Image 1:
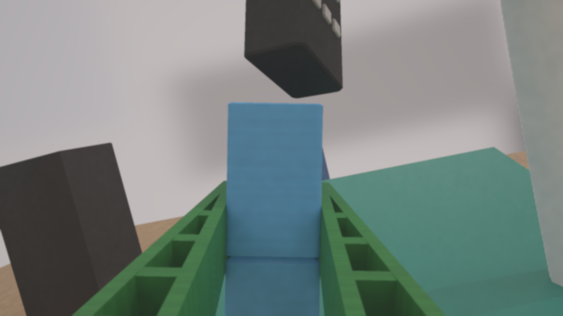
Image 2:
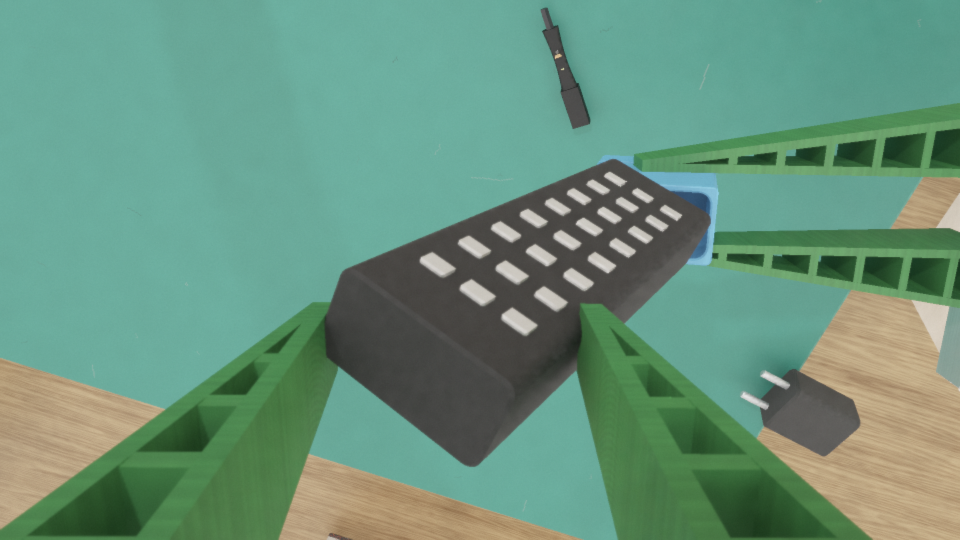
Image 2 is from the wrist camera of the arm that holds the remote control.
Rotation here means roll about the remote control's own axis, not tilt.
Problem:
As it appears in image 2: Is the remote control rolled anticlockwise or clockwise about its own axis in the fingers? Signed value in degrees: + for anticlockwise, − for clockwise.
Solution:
-24

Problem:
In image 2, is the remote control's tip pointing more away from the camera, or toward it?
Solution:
away

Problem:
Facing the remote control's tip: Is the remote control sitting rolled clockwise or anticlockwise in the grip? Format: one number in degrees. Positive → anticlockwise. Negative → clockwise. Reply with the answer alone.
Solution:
24

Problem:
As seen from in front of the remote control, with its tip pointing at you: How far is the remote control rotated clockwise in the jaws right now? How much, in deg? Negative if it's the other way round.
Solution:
-24
